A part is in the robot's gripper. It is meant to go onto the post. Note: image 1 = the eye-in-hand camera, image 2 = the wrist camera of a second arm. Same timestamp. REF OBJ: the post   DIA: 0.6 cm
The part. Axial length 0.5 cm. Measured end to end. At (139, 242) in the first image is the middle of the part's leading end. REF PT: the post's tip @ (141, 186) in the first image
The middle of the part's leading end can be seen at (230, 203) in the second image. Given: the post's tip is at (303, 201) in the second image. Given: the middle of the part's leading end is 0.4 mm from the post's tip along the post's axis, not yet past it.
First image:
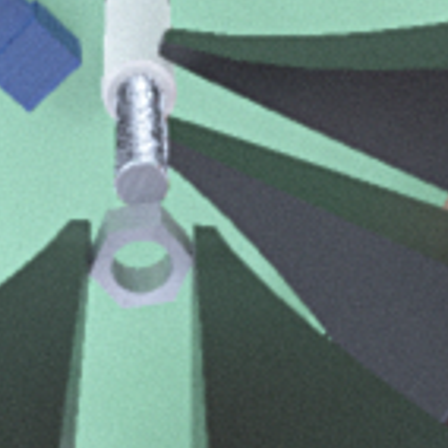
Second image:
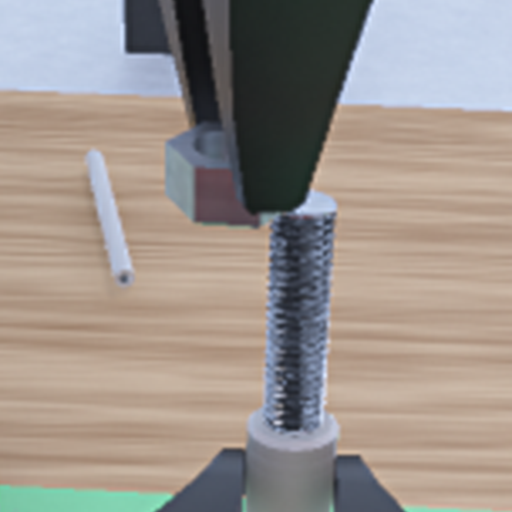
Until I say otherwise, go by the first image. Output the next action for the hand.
Tilt the part's tail end 2.5 degrees left, pivoting on its leading end. Move the part 7 mm toward the camera. Then guide it straight on.

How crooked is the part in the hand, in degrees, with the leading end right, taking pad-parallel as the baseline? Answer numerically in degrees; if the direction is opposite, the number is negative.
-4.2
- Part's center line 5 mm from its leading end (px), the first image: (141, 267)
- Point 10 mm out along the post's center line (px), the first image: (142, 234)
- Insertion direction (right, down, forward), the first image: [-0.04, -0.57, 0.82]
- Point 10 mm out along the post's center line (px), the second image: (309, 85)
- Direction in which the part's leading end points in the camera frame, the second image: [-0.07, 0.77, 0.63]
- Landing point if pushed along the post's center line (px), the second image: (230, 207)
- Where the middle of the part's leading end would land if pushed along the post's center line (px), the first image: (139, 240)
